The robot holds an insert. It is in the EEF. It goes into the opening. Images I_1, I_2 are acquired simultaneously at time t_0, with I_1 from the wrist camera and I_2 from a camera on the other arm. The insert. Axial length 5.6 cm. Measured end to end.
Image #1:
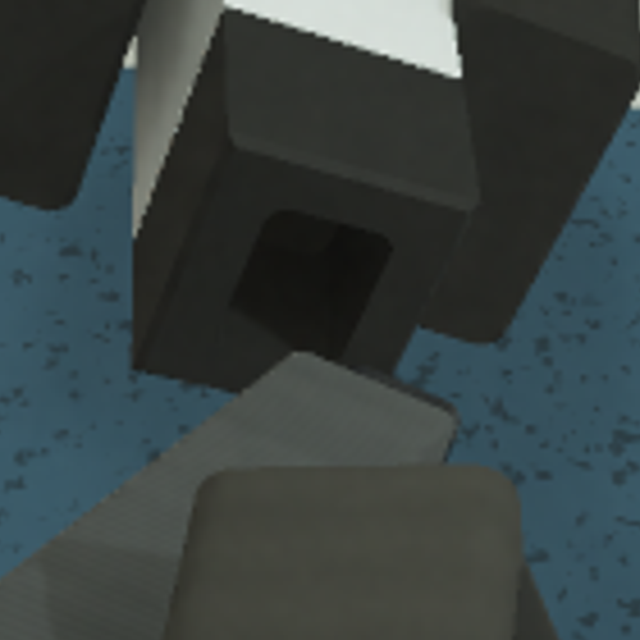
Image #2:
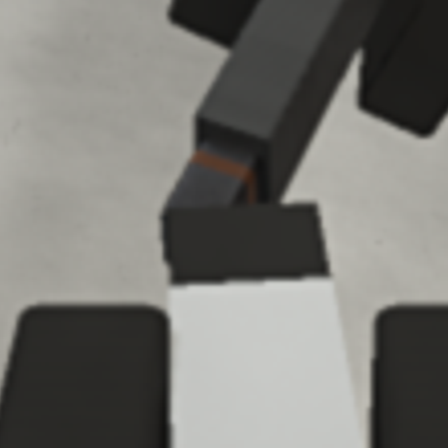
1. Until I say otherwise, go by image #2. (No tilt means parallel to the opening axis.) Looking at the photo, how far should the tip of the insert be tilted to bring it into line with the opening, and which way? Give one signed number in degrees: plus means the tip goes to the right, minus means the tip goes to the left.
27.7°
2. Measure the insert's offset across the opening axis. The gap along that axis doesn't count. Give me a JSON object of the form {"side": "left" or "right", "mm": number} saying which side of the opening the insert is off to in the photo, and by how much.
{"side": "left", "mm": 3.9}
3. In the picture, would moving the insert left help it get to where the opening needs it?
No
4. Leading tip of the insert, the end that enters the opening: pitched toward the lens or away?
Away
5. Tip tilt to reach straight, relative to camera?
20.1° toward the camera.
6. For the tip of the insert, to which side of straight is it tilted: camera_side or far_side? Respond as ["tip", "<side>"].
["tip", "far_side"]
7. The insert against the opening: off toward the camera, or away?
away
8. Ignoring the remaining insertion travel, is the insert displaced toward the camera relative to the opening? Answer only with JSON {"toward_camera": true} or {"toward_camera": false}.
{"toward_camera": false}
